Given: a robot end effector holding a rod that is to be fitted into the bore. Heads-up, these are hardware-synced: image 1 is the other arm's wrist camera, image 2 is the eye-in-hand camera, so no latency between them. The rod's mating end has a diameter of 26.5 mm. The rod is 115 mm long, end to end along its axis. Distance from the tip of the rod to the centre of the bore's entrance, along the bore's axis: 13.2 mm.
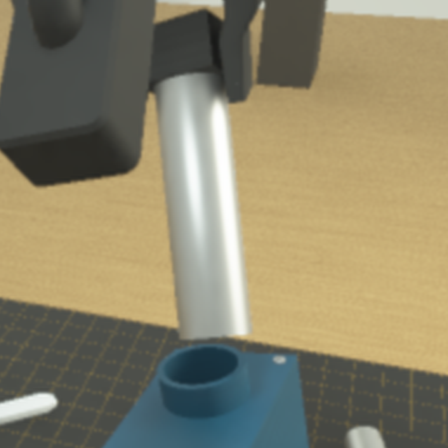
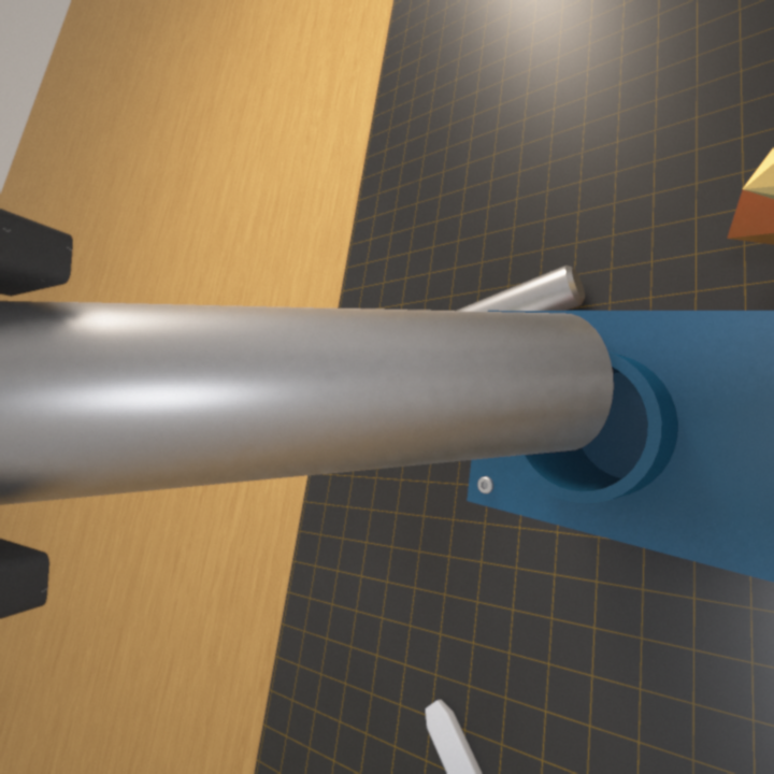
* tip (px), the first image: x=215, y=336
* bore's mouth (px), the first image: x=200, y=365
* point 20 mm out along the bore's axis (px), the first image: x=192, y=318
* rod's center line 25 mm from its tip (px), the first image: x=208, y=268
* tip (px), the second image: x=561, y=382
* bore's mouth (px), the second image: x=577, y=424
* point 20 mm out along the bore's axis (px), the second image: x=535, y=424
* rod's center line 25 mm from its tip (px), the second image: x=448, y=386
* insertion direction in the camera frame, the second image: [0.65, 0.06, 0.76]
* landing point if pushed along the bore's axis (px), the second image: x=586, y=386
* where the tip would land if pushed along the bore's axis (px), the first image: x=221, y=367

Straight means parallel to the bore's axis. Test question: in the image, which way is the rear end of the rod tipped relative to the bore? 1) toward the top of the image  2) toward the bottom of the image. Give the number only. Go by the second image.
2

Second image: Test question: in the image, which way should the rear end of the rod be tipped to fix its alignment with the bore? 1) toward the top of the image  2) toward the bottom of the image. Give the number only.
1

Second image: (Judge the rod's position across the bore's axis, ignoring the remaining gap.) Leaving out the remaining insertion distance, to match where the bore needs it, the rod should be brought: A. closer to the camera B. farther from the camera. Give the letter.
B

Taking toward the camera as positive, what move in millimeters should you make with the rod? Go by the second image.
-1 mm

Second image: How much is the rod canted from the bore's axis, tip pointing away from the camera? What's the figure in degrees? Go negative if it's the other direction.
-27

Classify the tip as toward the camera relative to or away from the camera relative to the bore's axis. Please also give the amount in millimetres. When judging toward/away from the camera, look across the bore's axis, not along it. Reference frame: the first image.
toward, 4 mm

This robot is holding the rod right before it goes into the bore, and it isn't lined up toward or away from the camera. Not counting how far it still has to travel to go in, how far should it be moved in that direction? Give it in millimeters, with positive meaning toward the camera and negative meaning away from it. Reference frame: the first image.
-4 mm
